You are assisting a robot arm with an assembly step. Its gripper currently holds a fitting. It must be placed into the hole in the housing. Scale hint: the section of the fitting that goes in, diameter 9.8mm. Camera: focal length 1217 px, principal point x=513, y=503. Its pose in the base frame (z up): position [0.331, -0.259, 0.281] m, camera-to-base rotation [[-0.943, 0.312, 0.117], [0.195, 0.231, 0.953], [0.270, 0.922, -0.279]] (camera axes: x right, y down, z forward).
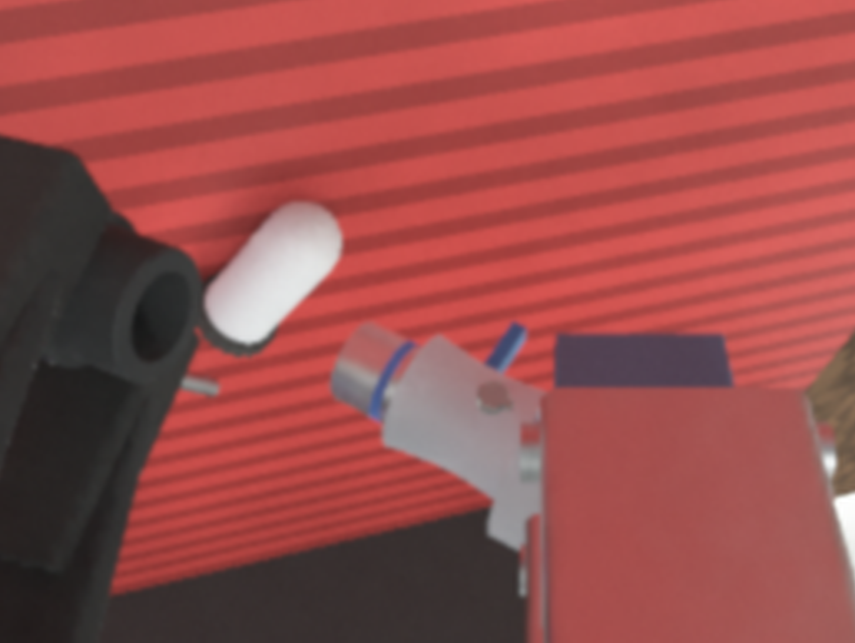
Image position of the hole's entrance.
x=161, y=317
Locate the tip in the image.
x=352, y=359
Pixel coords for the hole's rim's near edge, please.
x=135, y=307
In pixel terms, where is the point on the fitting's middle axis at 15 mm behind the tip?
x=466, y=417
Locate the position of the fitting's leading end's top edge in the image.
x=370, y=322
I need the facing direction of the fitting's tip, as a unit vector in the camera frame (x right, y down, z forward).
[-0.87, -0.46, 0.16]
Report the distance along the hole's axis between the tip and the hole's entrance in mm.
23.0 mm
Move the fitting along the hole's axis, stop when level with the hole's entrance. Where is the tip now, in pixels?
x=184, y=294
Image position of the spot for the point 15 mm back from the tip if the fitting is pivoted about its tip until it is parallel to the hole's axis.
x=469, y=403
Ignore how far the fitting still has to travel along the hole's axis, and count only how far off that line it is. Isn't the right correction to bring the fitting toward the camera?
Yes
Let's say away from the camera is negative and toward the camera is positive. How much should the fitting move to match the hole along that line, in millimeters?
+2.9 mm
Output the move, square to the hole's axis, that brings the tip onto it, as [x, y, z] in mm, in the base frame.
[2.5, -2.2, 3.1]
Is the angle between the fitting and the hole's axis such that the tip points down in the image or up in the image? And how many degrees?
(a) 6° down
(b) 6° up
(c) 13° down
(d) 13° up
b
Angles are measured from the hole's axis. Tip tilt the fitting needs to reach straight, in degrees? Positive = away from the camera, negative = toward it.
+4°
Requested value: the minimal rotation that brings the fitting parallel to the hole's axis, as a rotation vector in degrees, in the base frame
[3, -5, 4]
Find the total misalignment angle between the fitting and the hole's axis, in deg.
7
